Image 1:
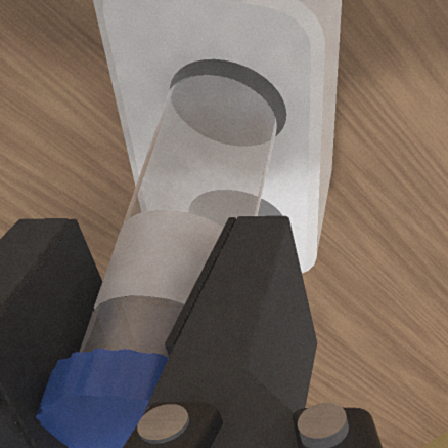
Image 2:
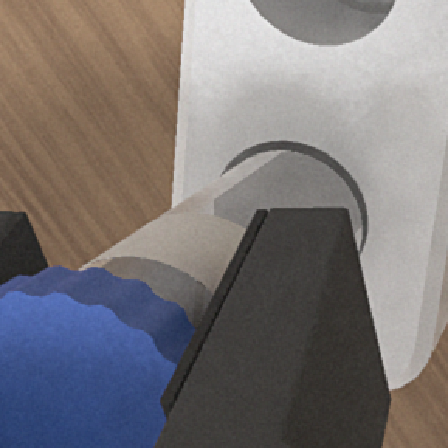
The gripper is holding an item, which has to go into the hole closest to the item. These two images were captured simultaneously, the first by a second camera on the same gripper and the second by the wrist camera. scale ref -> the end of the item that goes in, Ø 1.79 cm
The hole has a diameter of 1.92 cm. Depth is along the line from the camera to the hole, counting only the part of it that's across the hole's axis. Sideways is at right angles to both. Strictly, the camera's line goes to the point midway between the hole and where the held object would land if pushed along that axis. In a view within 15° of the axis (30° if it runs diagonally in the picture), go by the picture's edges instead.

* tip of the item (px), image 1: [223, 112]
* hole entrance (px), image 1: [229, 105]
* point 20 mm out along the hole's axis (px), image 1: [203, 192]
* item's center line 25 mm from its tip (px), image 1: [190, 228]
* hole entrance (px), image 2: [291, 215]
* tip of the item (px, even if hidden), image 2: [291, 220]
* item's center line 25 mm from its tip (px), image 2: [217, 286]
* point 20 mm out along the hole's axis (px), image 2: [234, 270]
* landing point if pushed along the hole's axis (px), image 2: [296, 215]
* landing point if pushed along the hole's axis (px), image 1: [225, 105]
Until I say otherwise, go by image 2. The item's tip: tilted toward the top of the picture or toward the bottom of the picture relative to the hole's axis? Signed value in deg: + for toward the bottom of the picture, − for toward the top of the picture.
2
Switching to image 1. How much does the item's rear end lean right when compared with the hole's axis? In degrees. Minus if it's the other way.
1
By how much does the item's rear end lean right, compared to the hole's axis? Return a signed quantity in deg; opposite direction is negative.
1
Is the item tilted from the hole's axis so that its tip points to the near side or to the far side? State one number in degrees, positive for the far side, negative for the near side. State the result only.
-1
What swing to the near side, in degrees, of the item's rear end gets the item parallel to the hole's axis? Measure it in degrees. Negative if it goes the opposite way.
1
